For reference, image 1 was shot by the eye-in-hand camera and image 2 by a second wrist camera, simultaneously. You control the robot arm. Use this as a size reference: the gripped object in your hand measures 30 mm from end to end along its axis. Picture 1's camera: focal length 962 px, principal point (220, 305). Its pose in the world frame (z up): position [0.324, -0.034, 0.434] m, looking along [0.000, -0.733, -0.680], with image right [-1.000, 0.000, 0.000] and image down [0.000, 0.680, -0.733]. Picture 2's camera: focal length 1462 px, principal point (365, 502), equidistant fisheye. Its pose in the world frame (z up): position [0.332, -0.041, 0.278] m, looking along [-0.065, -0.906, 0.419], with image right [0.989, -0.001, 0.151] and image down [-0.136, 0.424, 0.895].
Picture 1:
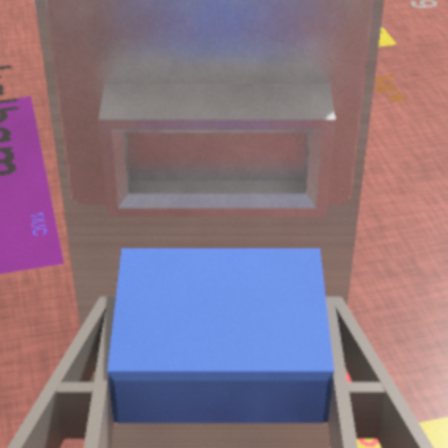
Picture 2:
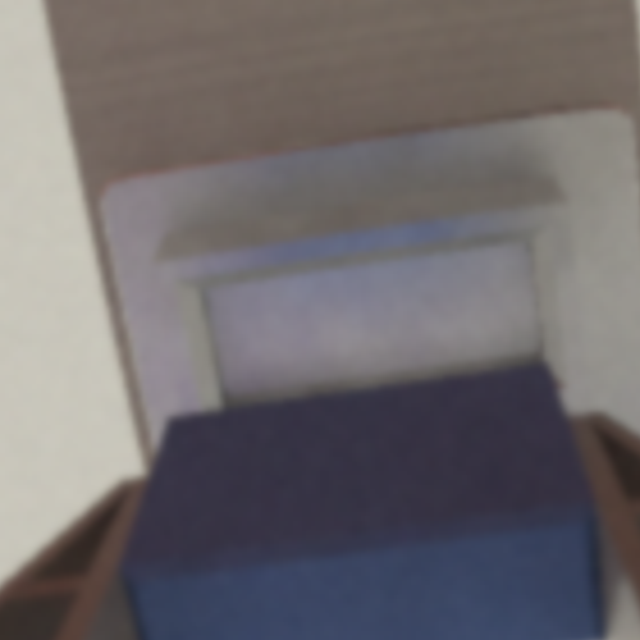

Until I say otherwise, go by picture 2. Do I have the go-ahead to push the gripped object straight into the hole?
Yes. It's lined up and straight, so push it straight in.
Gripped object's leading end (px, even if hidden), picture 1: (220, 270)
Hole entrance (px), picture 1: (217, 170)
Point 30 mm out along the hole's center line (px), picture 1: (216, 272)
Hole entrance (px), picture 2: (373, 333)
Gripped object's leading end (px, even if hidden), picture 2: (367, 445)
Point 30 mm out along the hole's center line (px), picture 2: (375, 444)
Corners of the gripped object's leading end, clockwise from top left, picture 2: (182, 420), (537, 369), (548, 469), (204, 517)
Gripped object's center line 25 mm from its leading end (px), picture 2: (367, 581)
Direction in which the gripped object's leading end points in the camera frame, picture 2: [0.00, -0.42, 0.91]
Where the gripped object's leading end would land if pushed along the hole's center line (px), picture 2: (367, 335)
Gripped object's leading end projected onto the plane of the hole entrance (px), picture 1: (220, 169)
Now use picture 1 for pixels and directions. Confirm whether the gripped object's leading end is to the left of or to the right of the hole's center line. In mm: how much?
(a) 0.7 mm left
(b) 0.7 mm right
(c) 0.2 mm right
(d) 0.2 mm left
b
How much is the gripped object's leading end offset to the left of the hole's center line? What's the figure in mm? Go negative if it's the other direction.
-0.7
